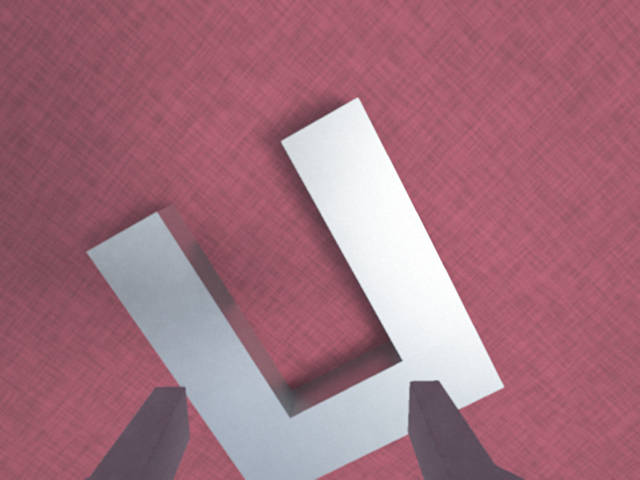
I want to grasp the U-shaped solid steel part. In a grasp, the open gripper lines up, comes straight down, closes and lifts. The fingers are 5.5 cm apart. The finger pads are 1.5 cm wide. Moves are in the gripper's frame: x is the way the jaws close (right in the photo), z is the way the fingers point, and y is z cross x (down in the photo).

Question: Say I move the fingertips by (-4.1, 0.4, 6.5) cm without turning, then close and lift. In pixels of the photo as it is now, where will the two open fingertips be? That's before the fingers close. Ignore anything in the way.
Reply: (126, 325) and (267, 322)

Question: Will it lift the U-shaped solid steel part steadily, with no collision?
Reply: No

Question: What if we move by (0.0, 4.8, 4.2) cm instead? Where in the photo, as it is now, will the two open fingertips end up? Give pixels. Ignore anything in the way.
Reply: (229, 459) and (378, 454)
